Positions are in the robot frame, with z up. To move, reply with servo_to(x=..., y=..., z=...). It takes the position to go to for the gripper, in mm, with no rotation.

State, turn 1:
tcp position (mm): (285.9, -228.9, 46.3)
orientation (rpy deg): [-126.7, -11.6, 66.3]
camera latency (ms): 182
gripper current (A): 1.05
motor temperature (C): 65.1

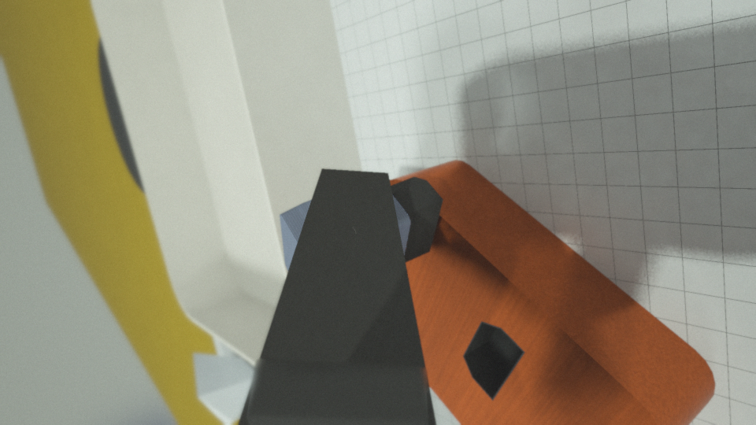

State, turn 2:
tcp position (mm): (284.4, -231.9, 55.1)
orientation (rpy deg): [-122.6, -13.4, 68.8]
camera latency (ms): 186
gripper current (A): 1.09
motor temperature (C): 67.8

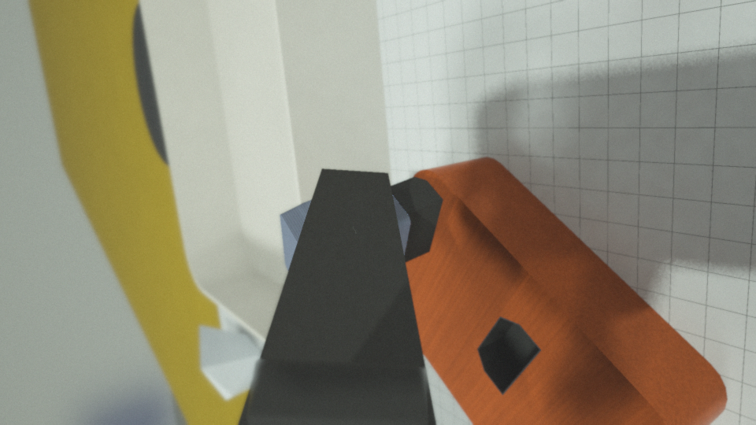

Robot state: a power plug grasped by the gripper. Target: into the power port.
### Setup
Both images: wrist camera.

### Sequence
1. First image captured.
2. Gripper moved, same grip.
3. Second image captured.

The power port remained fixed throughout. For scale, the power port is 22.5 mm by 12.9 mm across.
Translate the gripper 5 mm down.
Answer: servo_to(x=284.4, y=-231.9, z=50.1)
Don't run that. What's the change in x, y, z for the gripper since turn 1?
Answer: (-1.5, -3.0, 8.8)
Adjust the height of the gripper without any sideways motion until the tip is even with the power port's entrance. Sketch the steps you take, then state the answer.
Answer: Now at (284.4, -231.9, 55.1)
Move by (0.0, 0.0, -10.9)
x: 284.4 + 0.0 = 284.4
y: -231.9 + 0.0 = -231.9
z: 55.1 - 10.9 = 44.2
So: servo_to(x=284.4, y=-231.9, z=44.2)
